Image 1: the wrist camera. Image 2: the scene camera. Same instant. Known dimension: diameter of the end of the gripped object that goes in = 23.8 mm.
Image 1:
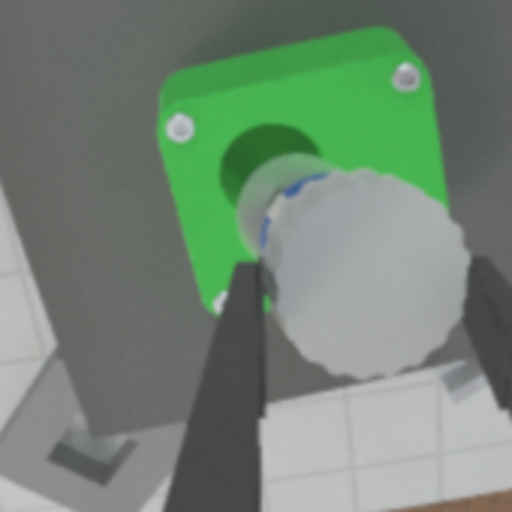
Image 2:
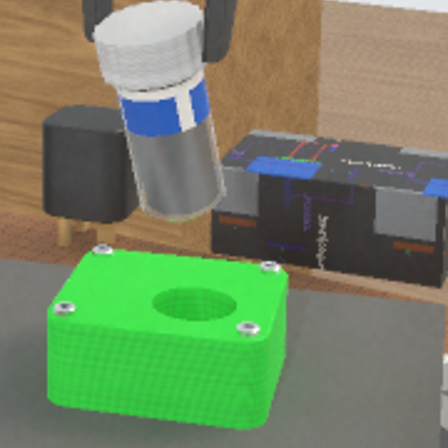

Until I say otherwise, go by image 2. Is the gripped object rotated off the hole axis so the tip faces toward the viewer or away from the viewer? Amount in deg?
10° away
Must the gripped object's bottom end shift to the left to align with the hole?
No
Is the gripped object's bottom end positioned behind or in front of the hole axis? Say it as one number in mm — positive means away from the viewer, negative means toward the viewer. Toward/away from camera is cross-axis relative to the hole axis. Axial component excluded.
-3.3
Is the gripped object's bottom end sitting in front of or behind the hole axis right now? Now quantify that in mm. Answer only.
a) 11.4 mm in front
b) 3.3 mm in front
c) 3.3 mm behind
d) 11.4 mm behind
b
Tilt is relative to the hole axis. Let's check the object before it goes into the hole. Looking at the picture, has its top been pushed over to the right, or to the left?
Left
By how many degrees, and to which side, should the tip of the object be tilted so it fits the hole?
11° to the left
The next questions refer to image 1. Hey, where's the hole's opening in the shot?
[271, 173]
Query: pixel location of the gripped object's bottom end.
[295, 213]
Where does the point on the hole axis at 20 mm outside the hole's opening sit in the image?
[279, 208]
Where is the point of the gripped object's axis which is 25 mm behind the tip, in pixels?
[326, 239]
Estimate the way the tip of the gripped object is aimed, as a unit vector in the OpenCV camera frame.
[-0.16, -0.21, 0.96]
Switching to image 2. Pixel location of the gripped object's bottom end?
[183, 200]
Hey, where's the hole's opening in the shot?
[194, 303]
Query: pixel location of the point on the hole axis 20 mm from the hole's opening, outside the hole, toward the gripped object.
[195, 237]
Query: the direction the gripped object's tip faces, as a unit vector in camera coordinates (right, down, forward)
[0.21, 0.91, 0.35]
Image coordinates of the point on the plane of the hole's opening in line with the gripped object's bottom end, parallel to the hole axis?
[181, 307]
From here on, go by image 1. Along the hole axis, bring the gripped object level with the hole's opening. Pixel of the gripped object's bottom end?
[280, 155]
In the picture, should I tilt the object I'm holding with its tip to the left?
No
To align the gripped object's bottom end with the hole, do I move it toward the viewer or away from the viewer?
Away
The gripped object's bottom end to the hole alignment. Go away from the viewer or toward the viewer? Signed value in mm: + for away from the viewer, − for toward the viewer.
3.8
